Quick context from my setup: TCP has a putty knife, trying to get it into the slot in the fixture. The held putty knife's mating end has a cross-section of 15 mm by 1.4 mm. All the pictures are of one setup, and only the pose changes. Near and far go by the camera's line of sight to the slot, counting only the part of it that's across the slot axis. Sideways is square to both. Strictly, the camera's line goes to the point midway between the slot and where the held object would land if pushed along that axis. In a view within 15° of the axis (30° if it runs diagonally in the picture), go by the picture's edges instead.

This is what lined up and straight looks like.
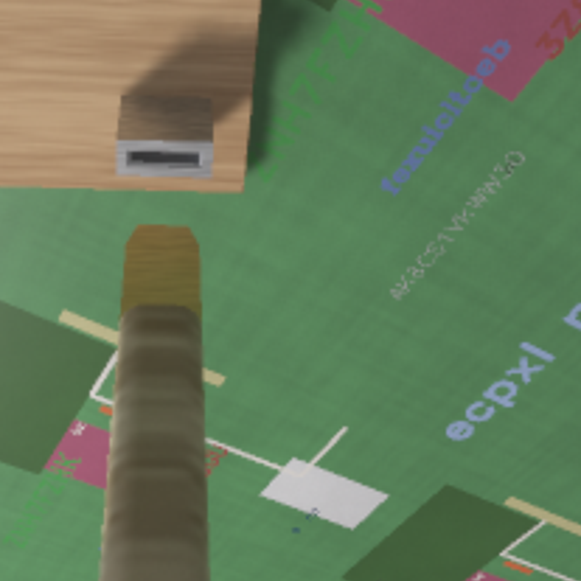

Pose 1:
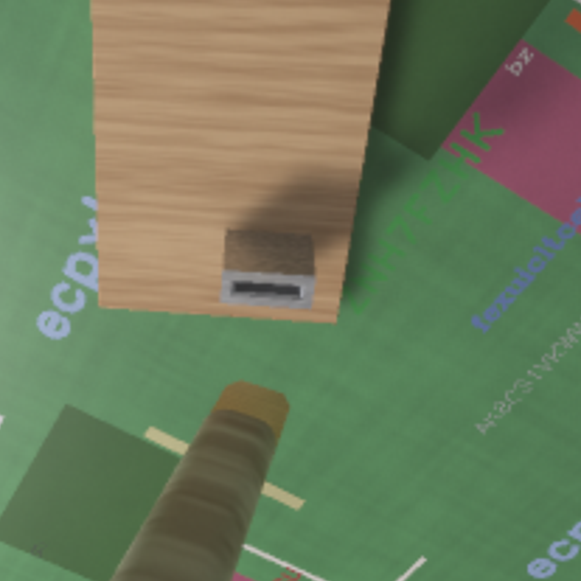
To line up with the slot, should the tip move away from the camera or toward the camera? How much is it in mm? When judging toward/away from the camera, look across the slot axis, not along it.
toward, 12.9 mm
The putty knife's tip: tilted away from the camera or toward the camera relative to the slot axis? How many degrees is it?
away, 16 degrees
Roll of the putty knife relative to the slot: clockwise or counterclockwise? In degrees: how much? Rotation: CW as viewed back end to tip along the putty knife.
clockwise, 10 degrees
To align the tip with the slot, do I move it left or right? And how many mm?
right, 1.4 mm
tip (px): [262, 388]
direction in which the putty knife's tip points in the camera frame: [0.22, -0.36, 0.91]
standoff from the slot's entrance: 23.5 mm

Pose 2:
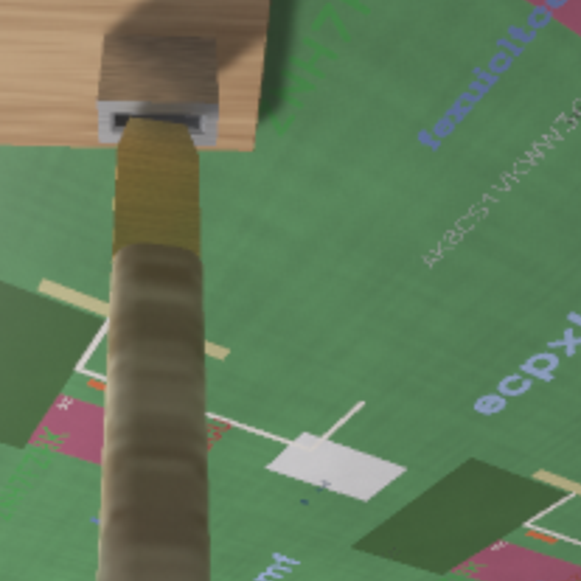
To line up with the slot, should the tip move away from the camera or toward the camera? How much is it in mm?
away, 0.5 mm
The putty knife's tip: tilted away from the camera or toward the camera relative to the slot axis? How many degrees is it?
toward, 8 degrees
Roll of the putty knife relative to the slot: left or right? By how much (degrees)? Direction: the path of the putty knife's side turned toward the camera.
right, 8 degrees
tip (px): [158, 122]
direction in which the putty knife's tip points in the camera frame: [-0.01, -0.86, 0.50]
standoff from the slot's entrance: 0.3 mm

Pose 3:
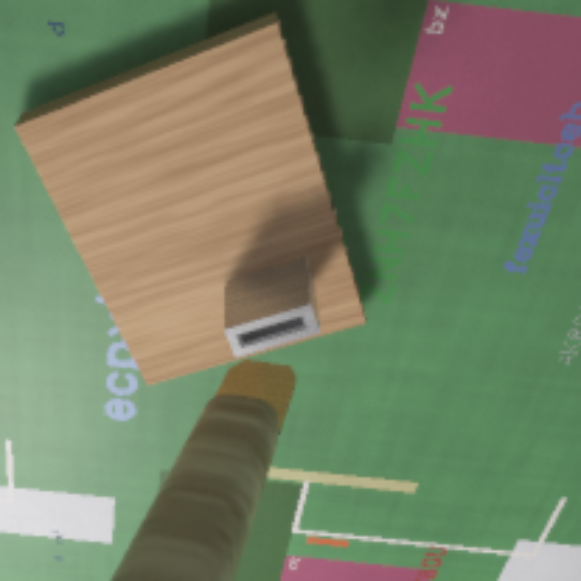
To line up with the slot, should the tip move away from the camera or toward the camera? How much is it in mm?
away, 5.6 mm
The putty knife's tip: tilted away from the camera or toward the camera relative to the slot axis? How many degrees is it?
away, 16 degrees
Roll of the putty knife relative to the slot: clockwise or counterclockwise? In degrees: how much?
clockwise, 23 degrees
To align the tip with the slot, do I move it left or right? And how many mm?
right, 1.4 mm
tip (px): [267, 363]
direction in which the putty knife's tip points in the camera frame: [0.23, -0.41, 0.88]
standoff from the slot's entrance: 21.6 mm

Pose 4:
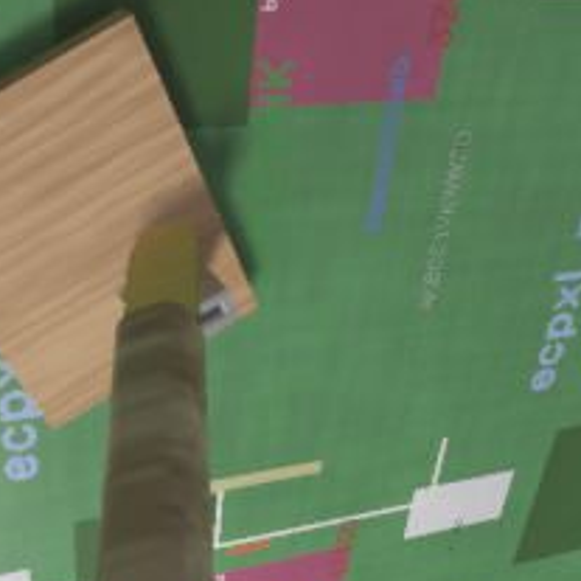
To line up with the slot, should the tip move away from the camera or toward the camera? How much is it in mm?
away, 31.0 mm
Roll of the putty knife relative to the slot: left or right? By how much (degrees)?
left, 1 degree
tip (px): [163, 226]
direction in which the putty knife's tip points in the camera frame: [0.00, -0.71, 0.71]
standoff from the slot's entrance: 10.3 mm

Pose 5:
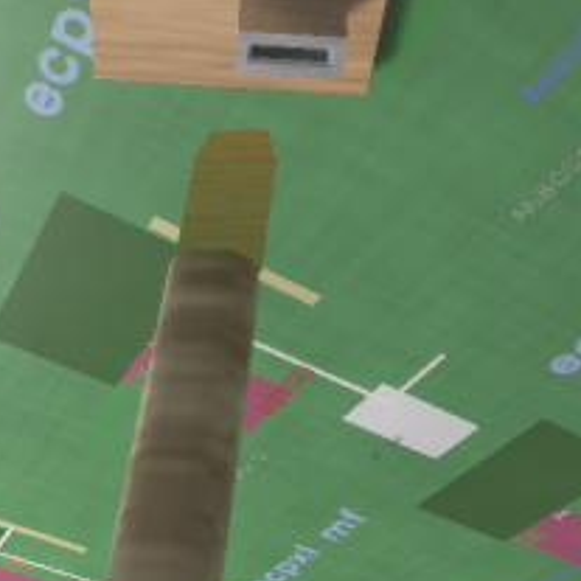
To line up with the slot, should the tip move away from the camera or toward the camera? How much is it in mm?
away, 0.7 mm
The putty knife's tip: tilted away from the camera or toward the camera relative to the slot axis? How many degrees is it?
toward, 7 degrees
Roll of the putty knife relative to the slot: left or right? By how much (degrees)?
left, 10 degrees
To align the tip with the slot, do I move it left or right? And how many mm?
right, 9.6 mm
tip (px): [239, 131]
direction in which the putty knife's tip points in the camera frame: [0.15, -0.85, 0.51]
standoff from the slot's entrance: 28.8 mm

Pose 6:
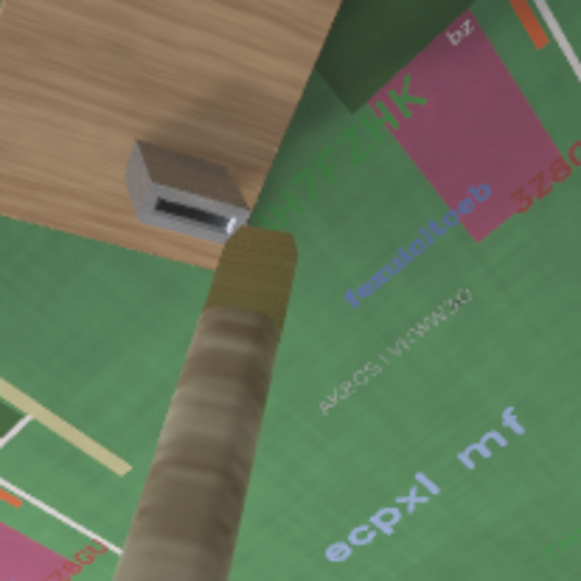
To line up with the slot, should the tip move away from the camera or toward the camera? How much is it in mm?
toward, 7.1 mm
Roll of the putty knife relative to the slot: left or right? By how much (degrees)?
left, 17 degrees
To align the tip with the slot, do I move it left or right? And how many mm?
left, 12.1 mm
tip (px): [266, 230]
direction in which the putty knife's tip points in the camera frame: [0.21, -0.69, 0.69]
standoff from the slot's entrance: 7.0 mm

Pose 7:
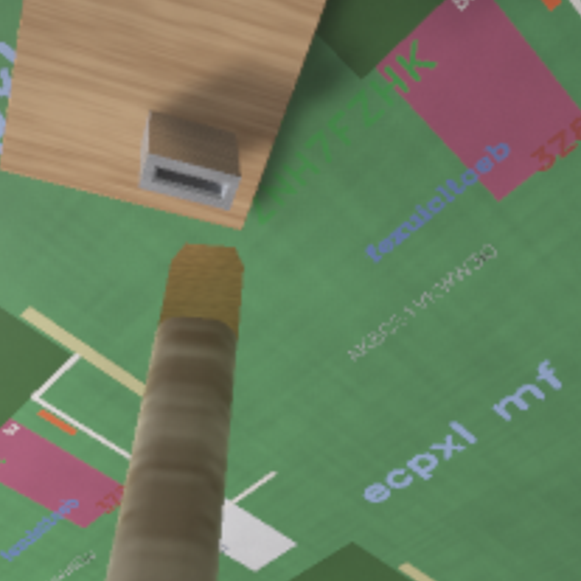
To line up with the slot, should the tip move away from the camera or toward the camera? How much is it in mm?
toward, 1.1 mm
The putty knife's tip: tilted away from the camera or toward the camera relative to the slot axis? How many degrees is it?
away, 2 degrees
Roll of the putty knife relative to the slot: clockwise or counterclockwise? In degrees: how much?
counterclockwise, 14 degrees
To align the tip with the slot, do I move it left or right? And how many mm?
left, 3.9 mm
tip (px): [210, 246]
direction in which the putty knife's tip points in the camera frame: [0.10, -0.67, 0.74]
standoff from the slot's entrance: 27.1 mm
